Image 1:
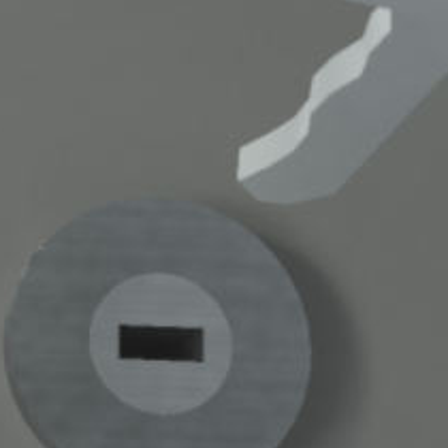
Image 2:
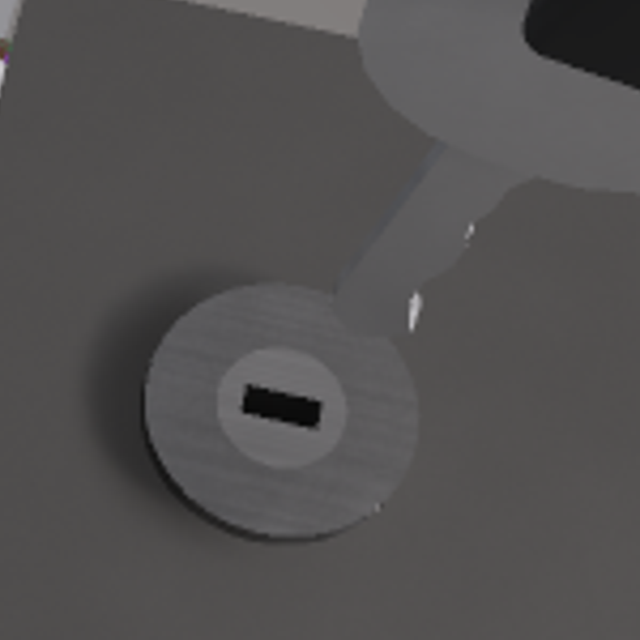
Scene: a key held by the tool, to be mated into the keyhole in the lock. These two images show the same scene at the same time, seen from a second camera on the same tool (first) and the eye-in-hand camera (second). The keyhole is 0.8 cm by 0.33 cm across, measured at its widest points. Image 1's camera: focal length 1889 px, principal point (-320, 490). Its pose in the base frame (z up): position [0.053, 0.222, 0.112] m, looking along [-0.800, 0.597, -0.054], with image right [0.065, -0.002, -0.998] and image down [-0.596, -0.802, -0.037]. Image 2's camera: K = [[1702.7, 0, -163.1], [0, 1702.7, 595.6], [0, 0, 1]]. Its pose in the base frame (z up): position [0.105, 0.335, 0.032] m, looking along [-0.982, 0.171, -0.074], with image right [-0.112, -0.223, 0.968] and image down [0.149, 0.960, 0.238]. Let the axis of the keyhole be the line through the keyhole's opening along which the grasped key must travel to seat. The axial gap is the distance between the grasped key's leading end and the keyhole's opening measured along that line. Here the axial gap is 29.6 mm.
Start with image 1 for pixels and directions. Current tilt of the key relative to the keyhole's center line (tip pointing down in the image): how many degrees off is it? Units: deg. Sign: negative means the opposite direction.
3
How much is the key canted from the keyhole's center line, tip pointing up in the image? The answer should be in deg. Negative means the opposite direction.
-3
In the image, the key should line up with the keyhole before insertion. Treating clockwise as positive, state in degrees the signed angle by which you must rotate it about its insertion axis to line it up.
-6°
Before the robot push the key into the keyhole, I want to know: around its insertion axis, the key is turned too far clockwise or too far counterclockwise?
Too far clockwise
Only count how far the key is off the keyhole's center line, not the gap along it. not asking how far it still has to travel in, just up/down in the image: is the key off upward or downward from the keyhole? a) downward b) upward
b
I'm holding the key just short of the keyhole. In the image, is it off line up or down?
up
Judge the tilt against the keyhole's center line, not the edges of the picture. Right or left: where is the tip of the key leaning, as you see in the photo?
right
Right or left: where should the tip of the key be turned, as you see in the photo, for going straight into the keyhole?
left
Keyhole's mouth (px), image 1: (160, 343)
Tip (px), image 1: (273, 186)
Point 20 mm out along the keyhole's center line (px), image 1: (236, 281)
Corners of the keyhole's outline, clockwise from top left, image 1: (117, 324), (203, 328), (203, 362), (118, 359)
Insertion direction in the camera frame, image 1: [-0.06, 0.18, 0.98]
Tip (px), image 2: (362, 319)
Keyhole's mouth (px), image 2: (281, 407)
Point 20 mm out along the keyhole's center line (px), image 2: (335, 320)
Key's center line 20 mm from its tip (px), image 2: (449, 214)
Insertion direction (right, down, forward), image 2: [0.00, 0.29, 0.96]
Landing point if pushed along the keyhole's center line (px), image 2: (277, 449)
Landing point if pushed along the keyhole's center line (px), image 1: (155, 293)
